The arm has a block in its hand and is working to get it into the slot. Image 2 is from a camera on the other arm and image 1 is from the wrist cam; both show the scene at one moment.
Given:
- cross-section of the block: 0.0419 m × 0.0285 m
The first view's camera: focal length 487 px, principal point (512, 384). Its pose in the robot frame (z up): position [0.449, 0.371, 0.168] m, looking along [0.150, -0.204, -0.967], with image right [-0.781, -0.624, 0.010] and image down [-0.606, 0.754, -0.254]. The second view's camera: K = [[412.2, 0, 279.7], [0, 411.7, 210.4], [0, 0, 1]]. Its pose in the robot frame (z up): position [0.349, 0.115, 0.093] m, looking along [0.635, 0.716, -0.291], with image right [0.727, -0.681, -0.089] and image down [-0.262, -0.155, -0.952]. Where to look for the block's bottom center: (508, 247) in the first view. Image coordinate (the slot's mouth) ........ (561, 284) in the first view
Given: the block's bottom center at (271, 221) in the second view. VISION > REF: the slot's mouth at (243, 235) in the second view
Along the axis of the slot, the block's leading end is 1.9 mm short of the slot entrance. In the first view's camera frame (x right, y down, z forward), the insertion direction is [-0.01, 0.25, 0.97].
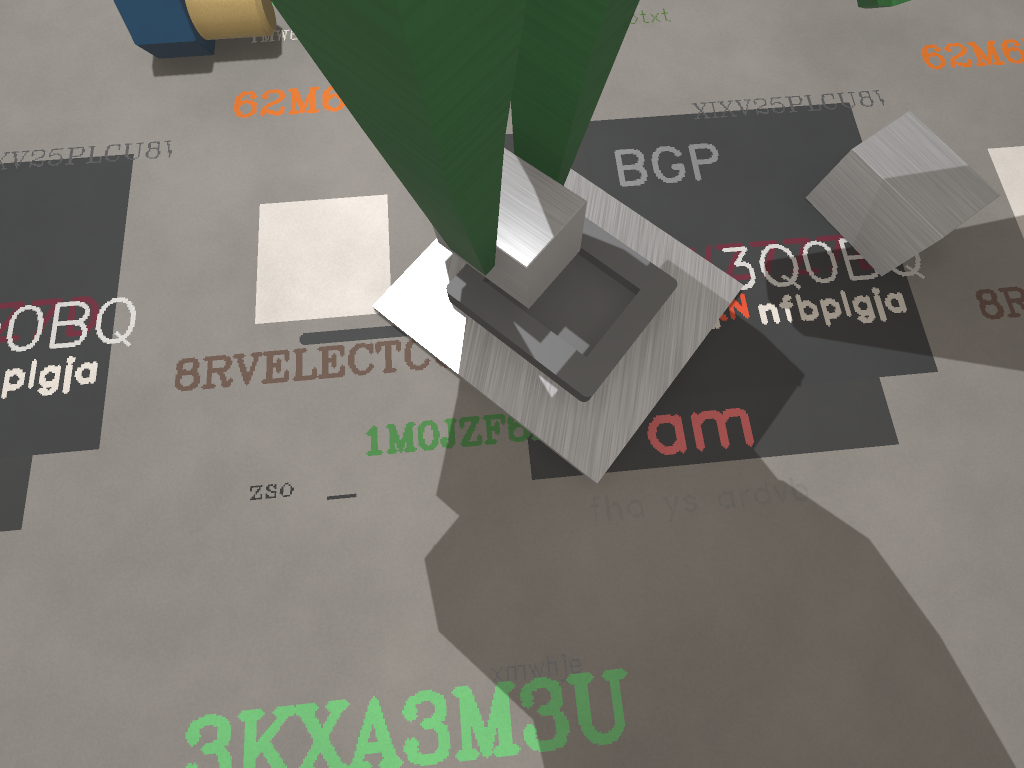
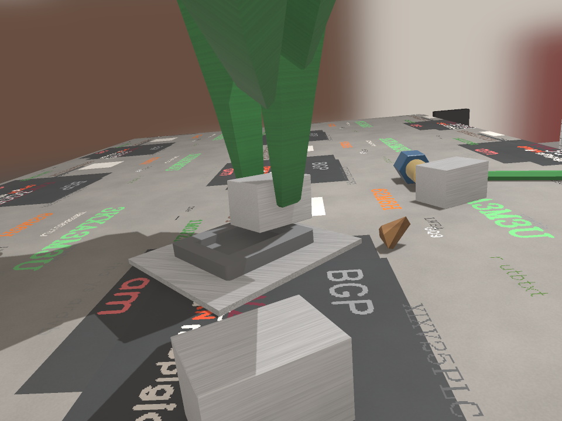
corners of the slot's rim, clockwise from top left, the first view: (538, 217), (640, 289), (586, 357), (482, 280)
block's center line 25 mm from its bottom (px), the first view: (503, 202)
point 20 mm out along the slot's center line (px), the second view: (239, 202)
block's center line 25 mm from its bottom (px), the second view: (269, 181)
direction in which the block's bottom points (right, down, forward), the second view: [0.05, 0.97, 0.23]
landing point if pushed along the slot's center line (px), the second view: (272, 224)
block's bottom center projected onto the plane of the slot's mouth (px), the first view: (508, 249)

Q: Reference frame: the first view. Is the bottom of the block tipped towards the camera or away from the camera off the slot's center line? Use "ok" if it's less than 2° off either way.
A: ok

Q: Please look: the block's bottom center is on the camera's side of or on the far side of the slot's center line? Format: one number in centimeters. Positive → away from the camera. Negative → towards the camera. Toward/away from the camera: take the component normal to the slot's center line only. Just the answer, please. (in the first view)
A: 1.15

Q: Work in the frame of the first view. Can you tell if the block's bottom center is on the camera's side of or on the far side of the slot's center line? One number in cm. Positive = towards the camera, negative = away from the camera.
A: -1.15

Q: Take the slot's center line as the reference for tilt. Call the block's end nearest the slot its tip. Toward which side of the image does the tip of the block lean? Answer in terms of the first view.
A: Right

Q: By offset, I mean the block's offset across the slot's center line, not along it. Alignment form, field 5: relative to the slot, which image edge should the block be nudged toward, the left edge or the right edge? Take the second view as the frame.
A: Left edge

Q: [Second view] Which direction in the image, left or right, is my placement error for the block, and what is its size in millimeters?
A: Right, 17.6 mm
